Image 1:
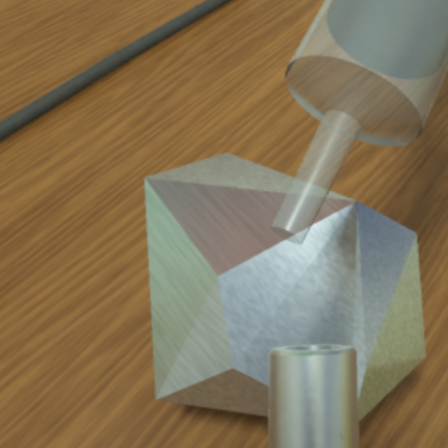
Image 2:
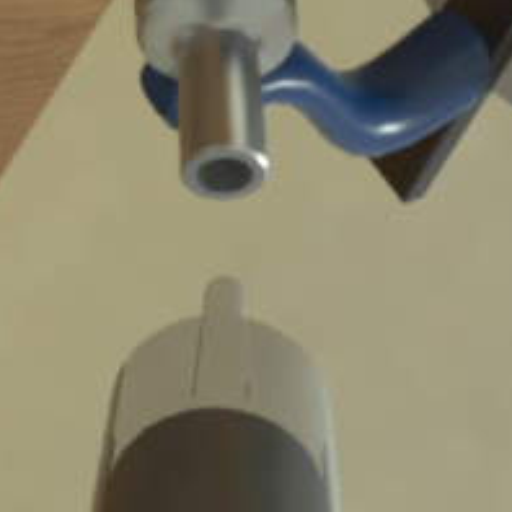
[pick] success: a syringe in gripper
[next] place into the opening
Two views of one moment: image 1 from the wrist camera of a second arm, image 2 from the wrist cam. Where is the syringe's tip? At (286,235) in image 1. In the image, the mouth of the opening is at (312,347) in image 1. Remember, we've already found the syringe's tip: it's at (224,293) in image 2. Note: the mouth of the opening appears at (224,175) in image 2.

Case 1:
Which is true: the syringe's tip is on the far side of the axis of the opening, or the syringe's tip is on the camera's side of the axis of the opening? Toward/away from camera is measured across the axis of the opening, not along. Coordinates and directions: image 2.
Far side

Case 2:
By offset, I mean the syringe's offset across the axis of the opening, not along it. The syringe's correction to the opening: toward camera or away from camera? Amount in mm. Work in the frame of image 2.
Toward camera, 3.0 mm.

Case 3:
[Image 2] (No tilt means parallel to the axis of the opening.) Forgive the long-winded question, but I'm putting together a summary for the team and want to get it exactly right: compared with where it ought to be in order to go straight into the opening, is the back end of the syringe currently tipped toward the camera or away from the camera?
Toward

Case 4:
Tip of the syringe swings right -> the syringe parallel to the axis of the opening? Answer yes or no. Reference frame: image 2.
No

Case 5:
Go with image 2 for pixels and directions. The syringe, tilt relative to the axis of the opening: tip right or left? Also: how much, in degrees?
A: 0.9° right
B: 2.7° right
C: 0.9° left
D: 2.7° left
B
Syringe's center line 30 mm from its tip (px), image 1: (380,46)
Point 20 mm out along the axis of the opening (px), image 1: (311,176)
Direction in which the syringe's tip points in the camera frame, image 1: [-0.40, 0.80, -0.44]
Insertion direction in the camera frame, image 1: [0.02, 0.96, -0.26]
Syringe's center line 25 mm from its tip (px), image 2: (218,452)
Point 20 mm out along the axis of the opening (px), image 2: (233,342)
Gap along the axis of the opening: 12.8 mm
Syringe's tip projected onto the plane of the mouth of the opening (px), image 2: (219,191)
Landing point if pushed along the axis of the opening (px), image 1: (286,348)
